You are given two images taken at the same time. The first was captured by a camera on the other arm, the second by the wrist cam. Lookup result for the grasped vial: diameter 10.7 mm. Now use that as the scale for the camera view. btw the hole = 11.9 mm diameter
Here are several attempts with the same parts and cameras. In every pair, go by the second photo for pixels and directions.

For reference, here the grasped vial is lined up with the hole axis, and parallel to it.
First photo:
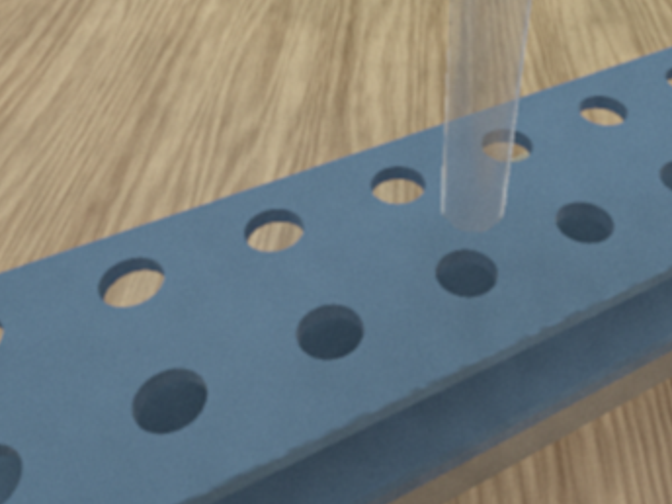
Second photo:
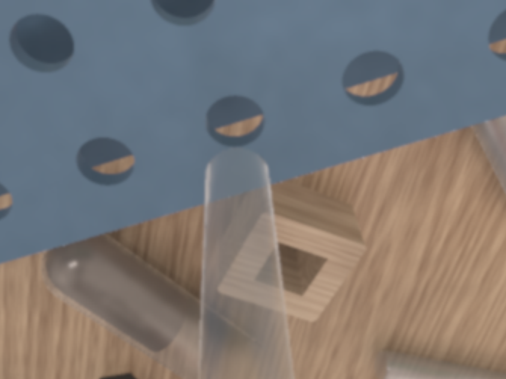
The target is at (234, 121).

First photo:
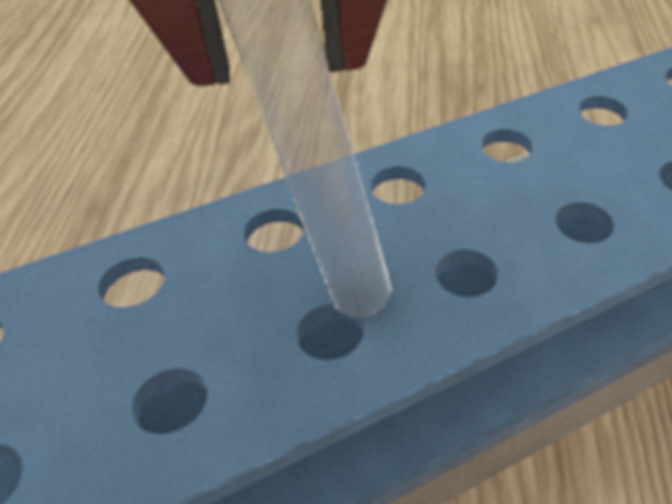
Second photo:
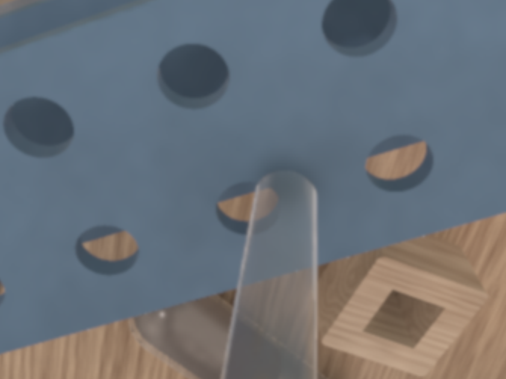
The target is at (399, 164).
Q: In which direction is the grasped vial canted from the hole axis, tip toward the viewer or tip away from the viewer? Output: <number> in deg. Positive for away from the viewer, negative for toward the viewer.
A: 6.2

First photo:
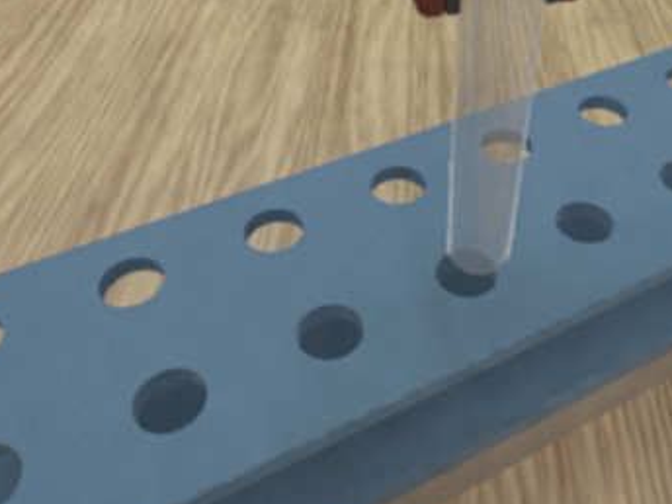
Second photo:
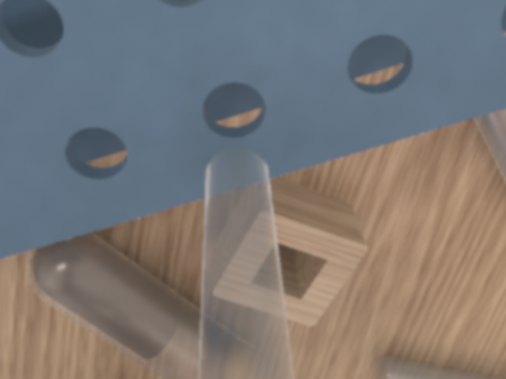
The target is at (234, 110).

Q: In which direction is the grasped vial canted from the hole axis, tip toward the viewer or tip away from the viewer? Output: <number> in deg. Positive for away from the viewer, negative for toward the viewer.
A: -0.7

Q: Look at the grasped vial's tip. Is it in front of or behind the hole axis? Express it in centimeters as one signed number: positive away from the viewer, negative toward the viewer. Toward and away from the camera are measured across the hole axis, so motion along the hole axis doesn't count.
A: 0.5
